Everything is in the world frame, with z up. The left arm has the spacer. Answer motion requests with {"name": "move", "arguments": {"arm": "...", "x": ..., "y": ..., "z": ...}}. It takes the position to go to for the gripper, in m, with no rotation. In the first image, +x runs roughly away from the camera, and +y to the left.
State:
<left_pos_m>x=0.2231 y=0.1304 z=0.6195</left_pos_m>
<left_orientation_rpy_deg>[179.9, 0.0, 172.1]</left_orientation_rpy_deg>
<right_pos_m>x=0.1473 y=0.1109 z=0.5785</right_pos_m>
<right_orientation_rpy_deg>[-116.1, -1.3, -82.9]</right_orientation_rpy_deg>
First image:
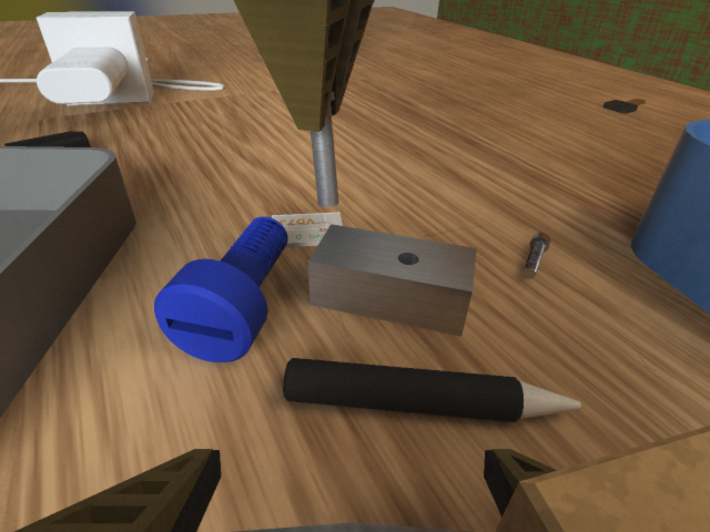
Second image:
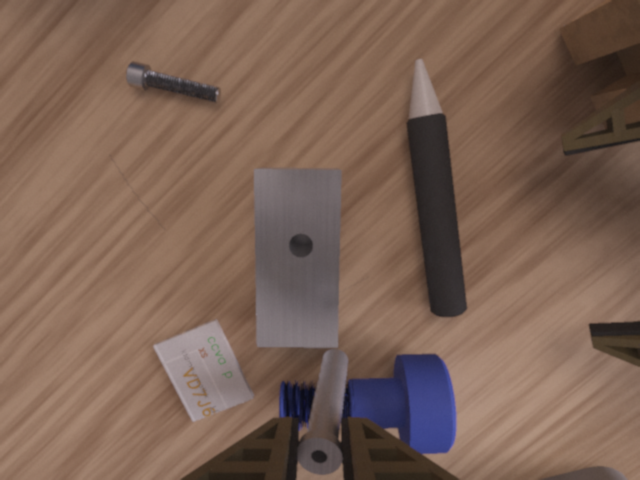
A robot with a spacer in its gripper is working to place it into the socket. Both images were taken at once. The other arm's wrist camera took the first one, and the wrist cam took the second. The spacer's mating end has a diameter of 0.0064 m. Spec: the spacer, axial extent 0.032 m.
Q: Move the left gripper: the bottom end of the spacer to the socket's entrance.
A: {"name": "move", "arguments": {"arm": "left", "x": 0.2291, "y": 0.1043, "z": 0.5974}}
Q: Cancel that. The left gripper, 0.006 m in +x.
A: {"name": "move", "arguments": {"arm": "left", "x": 0.2291, "y": 0.1304, "z": 0.6195}}
